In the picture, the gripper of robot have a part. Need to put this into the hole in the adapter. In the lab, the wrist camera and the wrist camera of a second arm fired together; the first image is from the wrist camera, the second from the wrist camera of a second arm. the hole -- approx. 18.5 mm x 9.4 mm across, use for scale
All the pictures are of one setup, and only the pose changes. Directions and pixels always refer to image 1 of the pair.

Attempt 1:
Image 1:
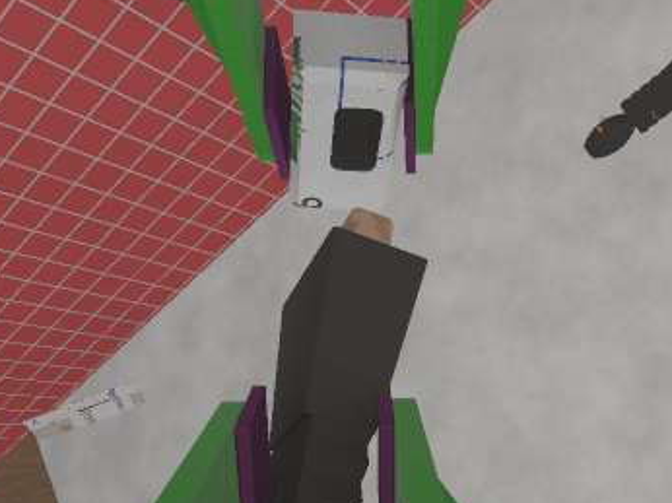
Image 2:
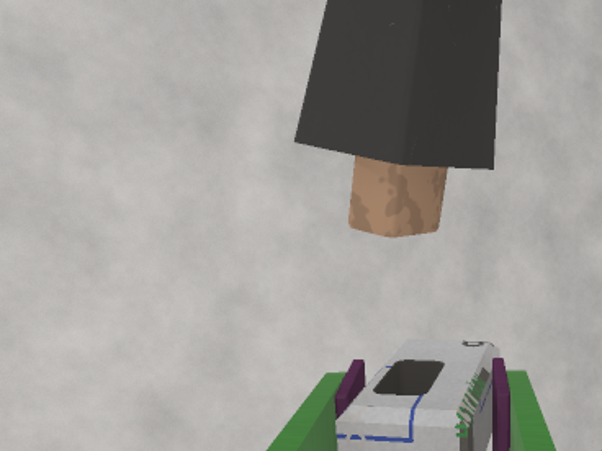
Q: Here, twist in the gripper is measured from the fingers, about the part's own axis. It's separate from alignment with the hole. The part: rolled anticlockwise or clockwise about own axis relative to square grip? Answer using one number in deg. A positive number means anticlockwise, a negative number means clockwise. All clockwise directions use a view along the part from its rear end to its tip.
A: -21
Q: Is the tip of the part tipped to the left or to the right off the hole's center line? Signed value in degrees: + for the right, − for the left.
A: 10
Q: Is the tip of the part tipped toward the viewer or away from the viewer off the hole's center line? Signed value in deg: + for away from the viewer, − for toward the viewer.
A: -1
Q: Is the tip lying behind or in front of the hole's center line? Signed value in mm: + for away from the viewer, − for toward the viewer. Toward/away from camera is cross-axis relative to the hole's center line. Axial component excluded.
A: -7
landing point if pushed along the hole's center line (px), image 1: (357, 118)

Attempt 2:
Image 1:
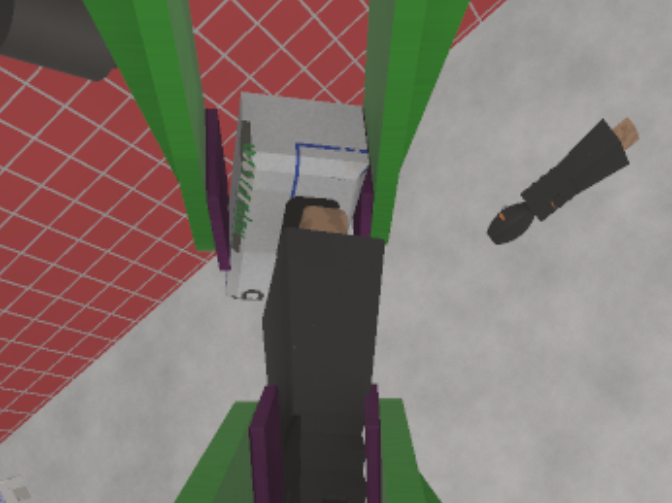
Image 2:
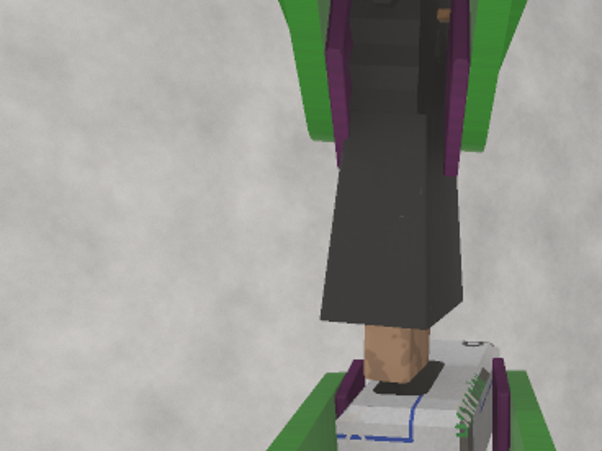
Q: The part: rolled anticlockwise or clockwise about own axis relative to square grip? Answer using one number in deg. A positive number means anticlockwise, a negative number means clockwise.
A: -13
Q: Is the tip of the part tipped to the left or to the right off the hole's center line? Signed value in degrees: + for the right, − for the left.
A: 4
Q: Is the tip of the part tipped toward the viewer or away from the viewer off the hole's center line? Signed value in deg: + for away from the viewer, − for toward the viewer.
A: -5
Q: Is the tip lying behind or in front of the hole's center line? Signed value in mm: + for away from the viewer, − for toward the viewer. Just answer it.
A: -1
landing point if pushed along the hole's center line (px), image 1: (317, 226)

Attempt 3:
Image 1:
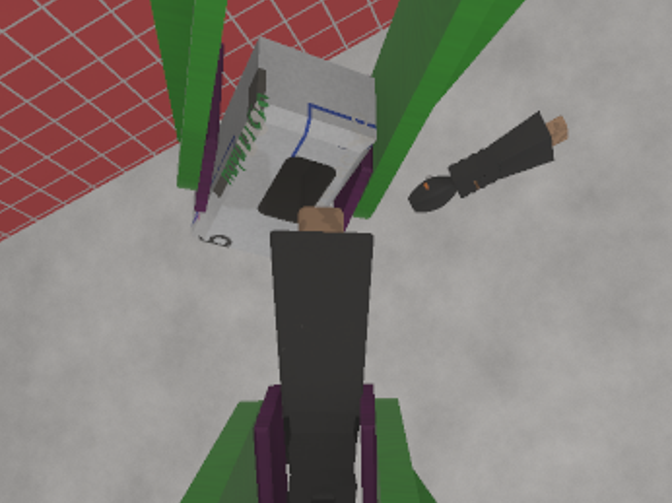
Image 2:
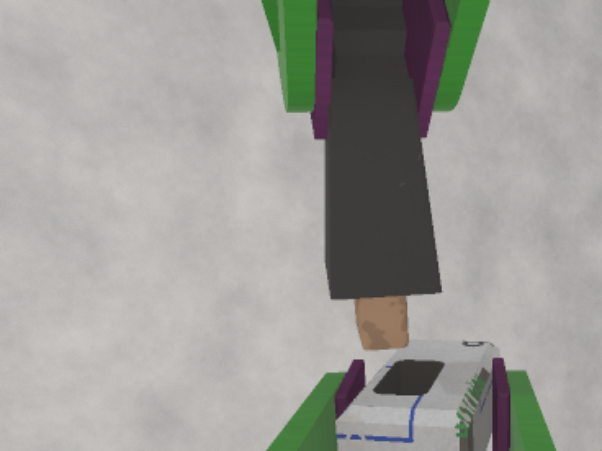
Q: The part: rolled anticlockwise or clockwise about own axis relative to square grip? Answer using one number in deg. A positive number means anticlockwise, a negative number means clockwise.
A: -4
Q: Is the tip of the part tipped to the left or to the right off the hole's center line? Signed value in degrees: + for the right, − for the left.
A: 0
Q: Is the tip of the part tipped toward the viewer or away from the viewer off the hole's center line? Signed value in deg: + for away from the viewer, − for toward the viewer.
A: 0
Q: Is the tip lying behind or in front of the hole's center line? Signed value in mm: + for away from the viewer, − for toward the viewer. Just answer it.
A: 3
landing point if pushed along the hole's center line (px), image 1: (320, 201)

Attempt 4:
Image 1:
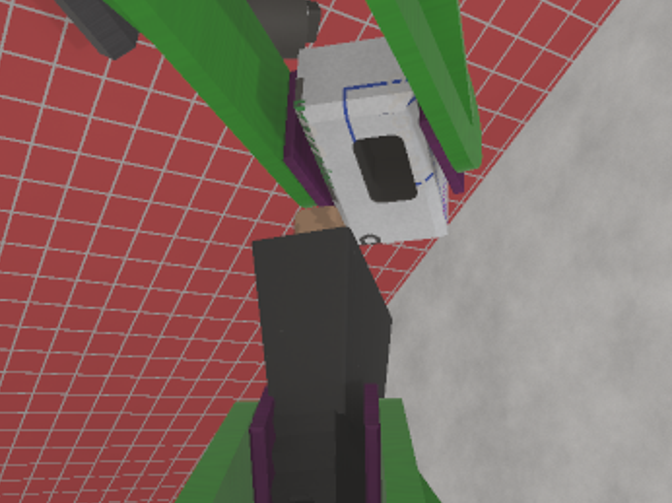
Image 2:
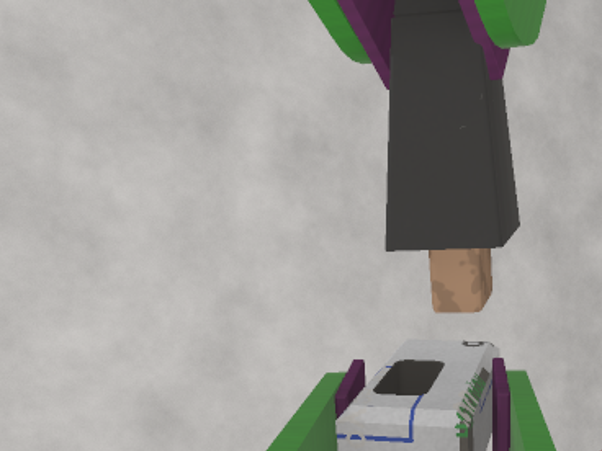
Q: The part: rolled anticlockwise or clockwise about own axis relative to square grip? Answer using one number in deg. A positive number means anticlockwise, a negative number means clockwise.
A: 14
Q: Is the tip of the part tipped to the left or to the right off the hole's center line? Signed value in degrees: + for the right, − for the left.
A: -3
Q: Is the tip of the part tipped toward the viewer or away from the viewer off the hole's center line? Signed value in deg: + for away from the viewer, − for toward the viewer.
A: -1
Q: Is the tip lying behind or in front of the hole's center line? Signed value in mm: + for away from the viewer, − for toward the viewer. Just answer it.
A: 1
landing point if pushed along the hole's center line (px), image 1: (331, 171)
